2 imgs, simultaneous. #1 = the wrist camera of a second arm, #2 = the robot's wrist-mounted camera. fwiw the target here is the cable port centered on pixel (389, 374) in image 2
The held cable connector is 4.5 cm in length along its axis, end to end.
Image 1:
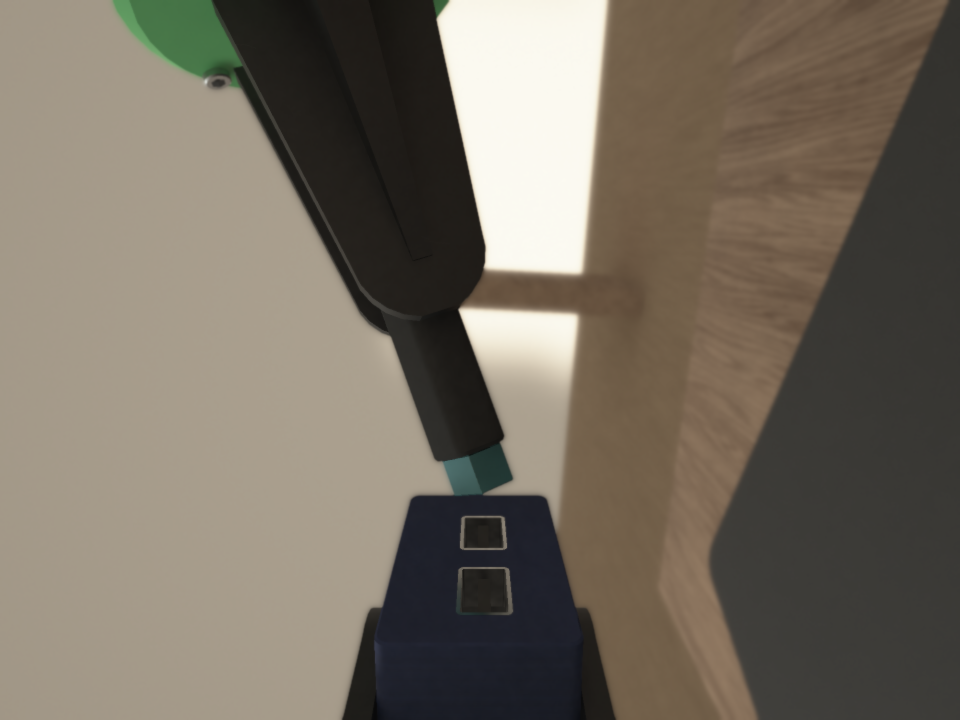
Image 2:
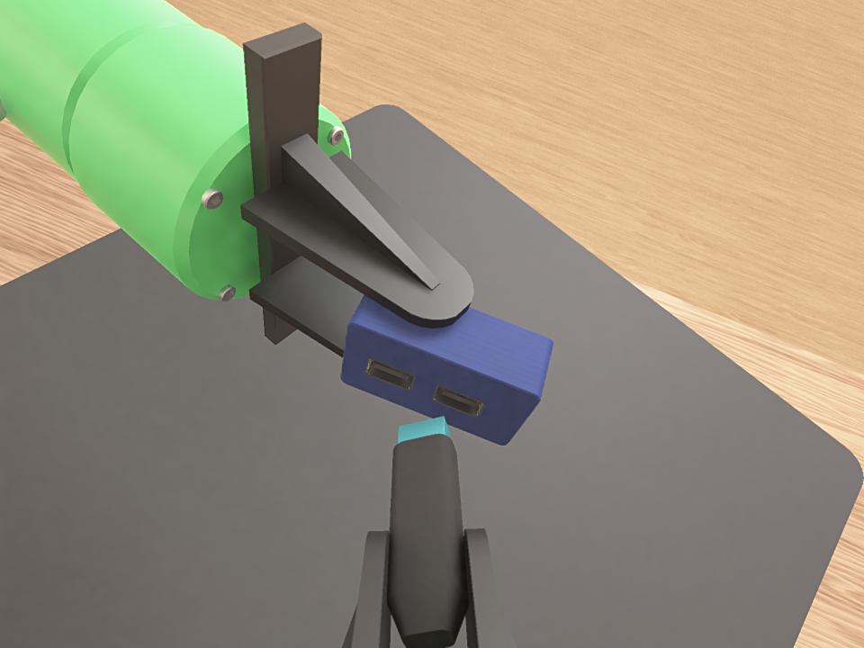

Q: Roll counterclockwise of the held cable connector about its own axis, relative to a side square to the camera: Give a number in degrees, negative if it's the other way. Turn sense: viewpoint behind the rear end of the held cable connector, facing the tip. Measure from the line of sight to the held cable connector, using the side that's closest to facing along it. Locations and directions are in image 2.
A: 15.5
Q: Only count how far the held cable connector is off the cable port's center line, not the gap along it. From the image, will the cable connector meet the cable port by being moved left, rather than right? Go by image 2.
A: Yes
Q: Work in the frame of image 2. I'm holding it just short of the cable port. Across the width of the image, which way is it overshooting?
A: To the right.
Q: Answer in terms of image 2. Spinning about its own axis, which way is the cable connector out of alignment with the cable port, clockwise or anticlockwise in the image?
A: It's out anticlockwise.
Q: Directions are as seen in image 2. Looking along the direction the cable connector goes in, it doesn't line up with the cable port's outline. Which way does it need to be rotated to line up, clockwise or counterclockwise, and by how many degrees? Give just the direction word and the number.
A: clockwise 30.3
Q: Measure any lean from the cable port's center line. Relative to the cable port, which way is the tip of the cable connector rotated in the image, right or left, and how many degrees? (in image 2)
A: Left, 14.1 degrees
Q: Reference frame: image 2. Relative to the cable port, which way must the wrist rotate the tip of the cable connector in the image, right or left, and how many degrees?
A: Right, 14.1 degrees
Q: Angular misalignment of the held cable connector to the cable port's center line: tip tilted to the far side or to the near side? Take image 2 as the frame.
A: Far side
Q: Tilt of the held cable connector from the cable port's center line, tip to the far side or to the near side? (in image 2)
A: Far side
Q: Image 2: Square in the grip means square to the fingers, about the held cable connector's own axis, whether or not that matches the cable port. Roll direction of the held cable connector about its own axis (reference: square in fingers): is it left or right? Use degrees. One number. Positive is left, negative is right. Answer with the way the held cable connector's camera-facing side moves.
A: 15.5
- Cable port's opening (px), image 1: [484, 589]
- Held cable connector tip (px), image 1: [483, 488]
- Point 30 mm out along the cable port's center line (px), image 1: [484, 380]
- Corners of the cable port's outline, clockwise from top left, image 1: [462, 569], [505, 569], [508, 612], [460, 612]
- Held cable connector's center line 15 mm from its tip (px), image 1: [450, 397]
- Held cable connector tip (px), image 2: [424, 430]
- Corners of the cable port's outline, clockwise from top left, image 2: [369, 358], [413, 376], [409, 389], [366, 372]
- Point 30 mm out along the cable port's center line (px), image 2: [335, 493]
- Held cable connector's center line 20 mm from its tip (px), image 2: [426, 505]
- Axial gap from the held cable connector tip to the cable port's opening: 9.9 mm
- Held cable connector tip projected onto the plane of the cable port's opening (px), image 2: [438, 393]
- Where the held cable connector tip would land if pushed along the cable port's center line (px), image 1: [483, 546]
